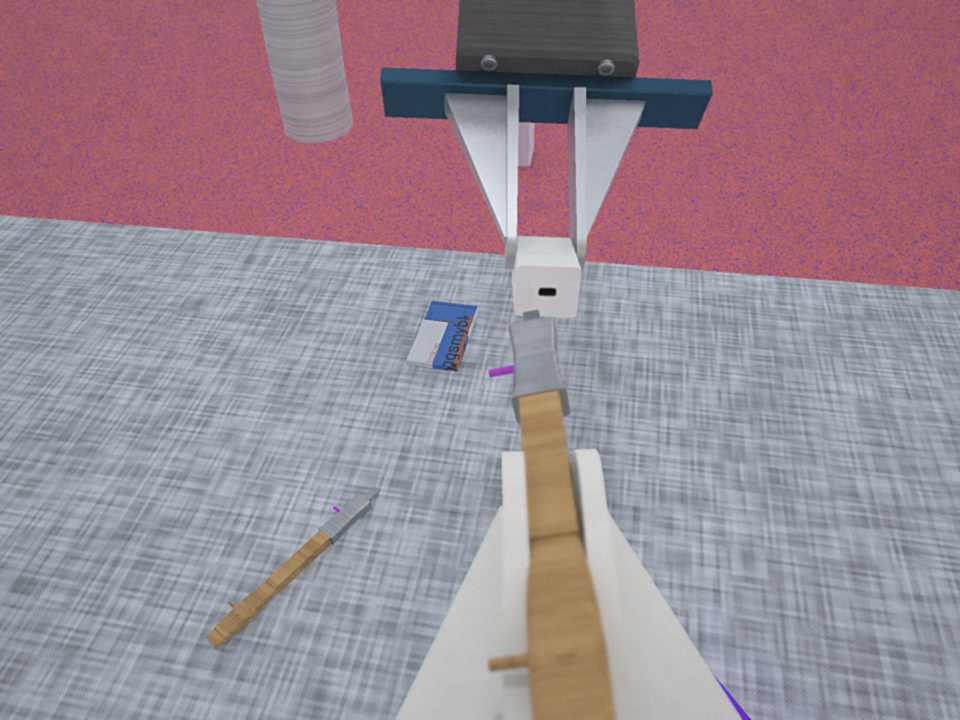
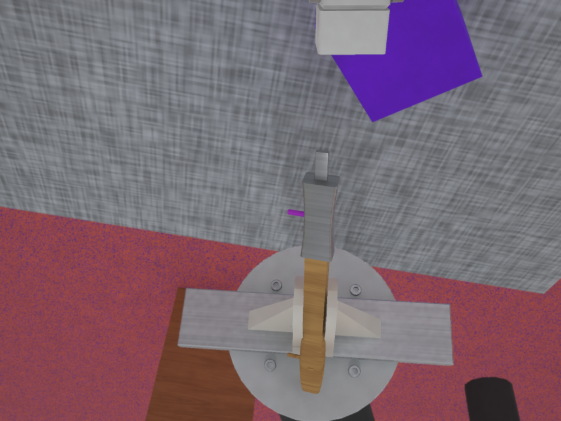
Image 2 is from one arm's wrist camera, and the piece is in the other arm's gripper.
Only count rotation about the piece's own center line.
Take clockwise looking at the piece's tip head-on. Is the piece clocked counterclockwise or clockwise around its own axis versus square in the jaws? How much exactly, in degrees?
10 degrees clockwise
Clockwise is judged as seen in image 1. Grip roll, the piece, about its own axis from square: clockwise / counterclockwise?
counterclockwise
